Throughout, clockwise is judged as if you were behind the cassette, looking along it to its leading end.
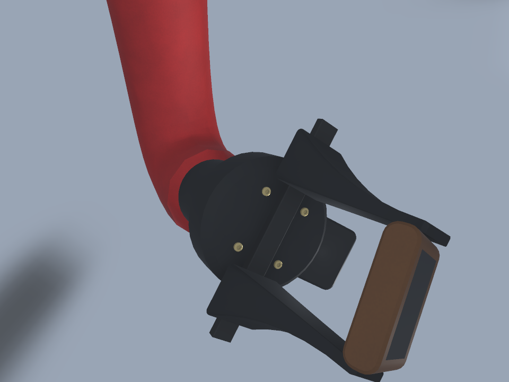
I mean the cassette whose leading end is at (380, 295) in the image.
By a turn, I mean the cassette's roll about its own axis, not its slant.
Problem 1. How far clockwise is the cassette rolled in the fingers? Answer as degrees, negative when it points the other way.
8
